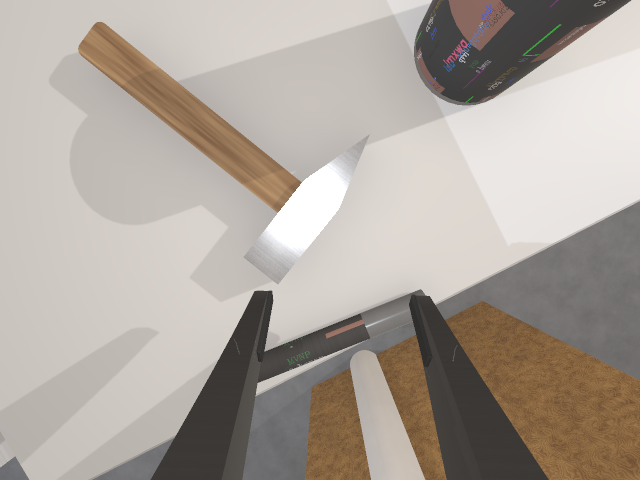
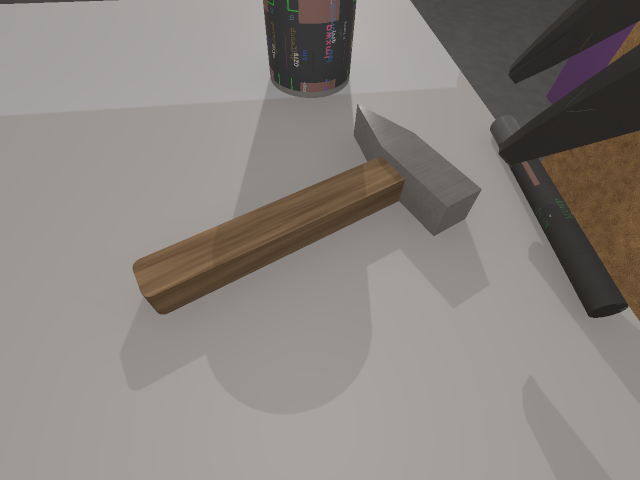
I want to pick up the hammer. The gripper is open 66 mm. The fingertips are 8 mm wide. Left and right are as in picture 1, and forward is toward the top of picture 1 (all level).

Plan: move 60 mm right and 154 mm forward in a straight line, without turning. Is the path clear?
No.
